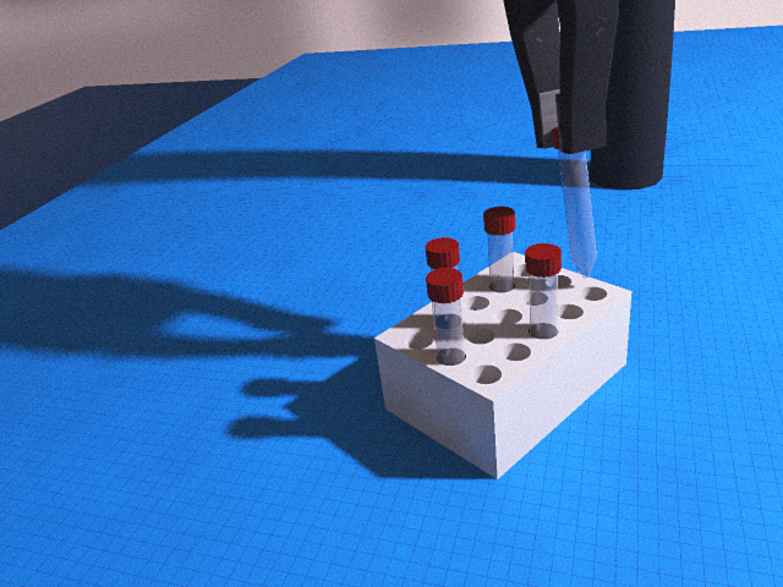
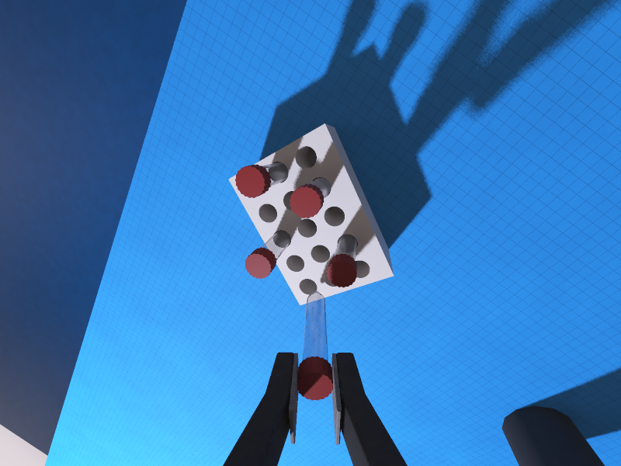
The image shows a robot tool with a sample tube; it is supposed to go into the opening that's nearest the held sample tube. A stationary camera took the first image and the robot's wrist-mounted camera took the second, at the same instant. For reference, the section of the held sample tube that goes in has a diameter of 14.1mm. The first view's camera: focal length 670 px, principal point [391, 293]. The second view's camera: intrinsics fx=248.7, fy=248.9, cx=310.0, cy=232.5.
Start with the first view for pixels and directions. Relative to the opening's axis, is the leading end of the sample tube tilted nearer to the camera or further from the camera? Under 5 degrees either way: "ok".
Nearer
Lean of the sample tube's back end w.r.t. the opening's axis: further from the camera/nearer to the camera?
Further
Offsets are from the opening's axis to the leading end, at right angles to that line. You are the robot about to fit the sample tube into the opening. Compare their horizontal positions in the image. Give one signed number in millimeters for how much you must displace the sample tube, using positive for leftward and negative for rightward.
-4.2 mm
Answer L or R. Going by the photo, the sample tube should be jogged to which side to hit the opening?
R
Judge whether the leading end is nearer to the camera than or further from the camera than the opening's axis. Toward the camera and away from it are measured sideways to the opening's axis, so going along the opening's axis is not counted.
Further
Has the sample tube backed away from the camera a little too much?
Yes
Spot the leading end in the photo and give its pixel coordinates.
[585, 277]
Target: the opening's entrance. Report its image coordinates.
[593, 293]
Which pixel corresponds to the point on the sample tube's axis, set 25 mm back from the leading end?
[581, 235]
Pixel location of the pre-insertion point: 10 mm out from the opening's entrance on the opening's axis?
[593, 278]
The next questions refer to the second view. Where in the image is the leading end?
[316, 292]
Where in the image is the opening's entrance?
[308, 286]
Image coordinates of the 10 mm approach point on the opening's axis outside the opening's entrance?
[305, 293]
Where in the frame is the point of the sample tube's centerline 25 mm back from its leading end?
[315, 310]
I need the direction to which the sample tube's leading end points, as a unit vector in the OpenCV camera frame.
[0.03, -0.30, 0.95]
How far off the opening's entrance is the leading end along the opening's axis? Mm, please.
6.6 mm
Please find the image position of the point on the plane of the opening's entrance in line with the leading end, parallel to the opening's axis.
[317, 287]
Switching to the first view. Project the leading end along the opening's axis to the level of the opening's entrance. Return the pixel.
[585, 287]
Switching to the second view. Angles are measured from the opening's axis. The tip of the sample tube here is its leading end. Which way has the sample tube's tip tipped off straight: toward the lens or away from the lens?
Away from the lens, by 6°.
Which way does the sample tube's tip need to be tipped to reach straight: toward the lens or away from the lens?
Toward the lens, by 6°.
